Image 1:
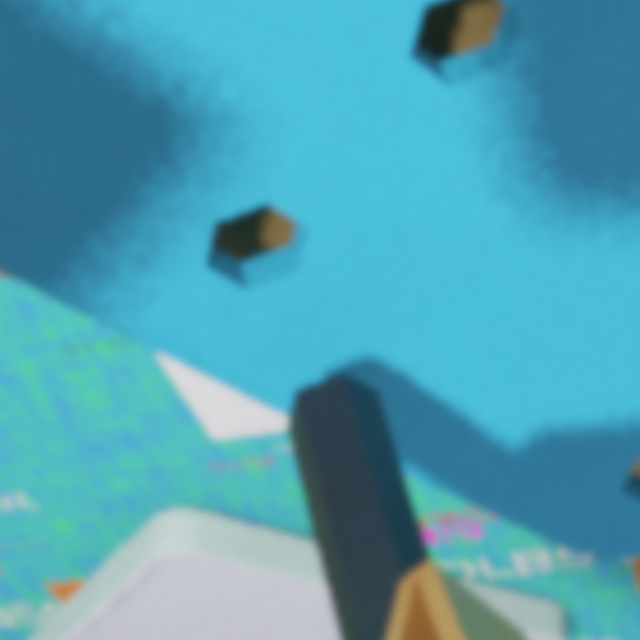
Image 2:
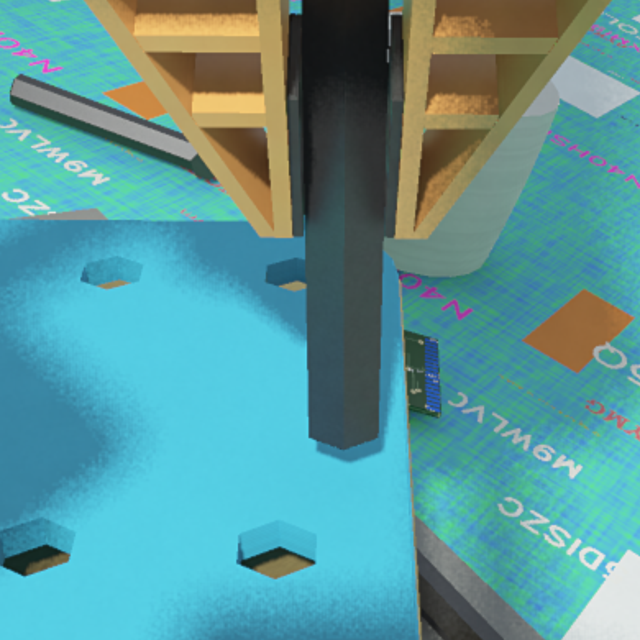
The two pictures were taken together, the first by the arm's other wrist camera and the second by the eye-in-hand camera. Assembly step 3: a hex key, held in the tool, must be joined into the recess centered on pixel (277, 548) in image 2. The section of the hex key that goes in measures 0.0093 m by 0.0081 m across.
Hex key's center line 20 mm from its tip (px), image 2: (344, 278)
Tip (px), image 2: (343, 429)
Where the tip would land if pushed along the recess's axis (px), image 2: (343, 471)
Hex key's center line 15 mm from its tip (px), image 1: (364, 523)

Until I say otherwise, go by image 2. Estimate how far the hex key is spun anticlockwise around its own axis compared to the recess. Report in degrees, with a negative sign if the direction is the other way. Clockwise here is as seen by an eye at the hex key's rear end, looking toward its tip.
0.0
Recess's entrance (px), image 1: (256, 247)

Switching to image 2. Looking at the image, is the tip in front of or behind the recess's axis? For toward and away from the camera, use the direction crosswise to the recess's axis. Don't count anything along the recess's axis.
Behind

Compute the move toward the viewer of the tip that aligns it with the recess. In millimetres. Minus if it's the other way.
13.9
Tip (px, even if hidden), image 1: (330, 404)
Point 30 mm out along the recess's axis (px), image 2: (269, 316)
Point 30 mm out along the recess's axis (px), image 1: (316, 495)
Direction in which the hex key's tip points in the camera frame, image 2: [0.00, 0.77, 0.64]

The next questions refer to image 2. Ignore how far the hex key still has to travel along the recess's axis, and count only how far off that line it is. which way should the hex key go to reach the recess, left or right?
left

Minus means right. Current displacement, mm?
-7.7 mm
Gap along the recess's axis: 6.2 mm

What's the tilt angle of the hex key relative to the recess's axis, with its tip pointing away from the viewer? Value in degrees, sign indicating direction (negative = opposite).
0.0
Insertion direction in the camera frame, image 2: [0.00, 0.77, 0.64]
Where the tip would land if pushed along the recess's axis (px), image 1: (318, 359)
